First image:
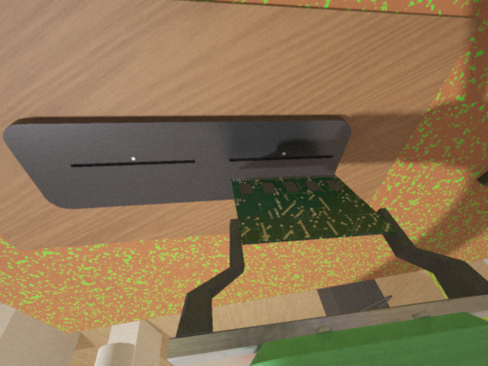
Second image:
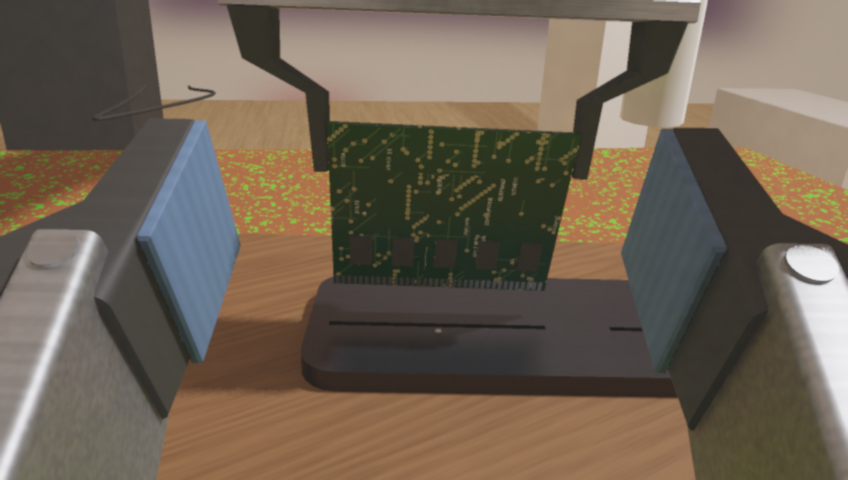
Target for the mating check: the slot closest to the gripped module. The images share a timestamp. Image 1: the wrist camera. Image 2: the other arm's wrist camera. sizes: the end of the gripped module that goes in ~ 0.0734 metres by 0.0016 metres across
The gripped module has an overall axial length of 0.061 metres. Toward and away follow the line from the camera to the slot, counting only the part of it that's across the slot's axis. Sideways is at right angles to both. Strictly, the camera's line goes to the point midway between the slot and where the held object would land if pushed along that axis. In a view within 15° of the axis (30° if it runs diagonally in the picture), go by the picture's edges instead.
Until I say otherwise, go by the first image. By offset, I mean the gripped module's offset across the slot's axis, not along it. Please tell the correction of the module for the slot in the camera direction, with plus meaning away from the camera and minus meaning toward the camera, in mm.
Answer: -7.0 mm

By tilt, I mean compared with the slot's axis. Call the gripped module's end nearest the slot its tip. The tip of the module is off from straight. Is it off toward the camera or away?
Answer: away

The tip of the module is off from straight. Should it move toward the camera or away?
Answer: toward

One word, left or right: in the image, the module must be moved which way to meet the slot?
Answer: right

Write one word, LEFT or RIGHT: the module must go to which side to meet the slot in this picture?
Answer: RIGHT

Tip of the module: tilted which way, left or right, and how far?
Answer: 6° to the left

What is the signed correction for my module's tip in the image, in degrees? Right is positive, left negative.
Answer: 6°

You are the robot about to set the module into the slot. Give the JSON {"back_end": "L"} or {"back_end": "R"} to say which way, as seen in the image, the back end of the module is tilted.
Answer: {"back_end": "R"}
